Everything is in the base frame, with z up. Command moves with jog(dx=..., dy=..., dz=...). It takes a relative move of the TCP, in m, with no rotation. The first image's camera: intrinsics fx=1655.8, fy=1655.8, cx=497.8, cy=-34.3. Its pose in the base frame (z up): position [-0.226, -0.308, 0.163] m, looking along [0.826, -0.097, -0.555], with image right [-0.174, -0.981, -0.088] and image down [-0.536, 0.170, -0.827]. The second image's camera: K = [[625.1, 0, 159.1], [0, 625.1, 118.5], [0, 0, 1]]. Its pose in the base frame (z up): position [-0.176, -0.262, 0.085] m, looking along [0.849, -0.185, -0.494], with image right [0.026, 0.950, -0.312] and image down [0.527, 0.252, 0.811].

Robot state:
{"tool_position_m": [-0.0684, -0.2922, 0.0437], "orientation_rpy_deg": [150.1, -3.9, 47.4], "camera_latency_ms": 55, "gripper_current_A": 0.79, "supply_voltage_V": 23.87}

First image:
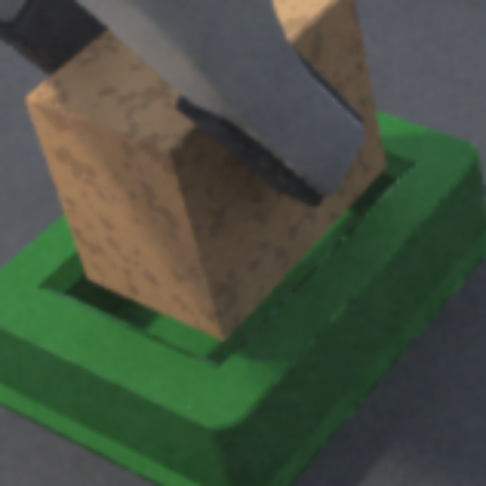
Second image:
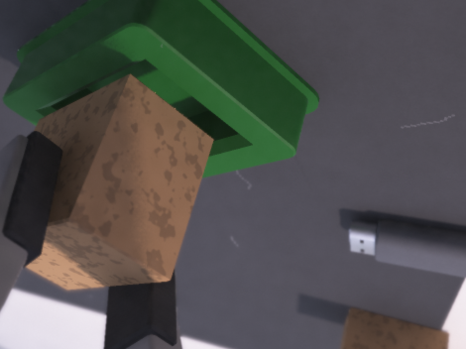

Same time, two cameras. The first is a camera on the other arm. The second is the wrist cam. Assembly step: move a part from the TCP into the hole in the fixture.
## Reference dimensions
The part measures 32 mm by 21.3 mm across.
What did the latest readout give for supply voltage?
23.87 V
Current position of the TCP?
[-0.0684, -0.2922, 0.0437]
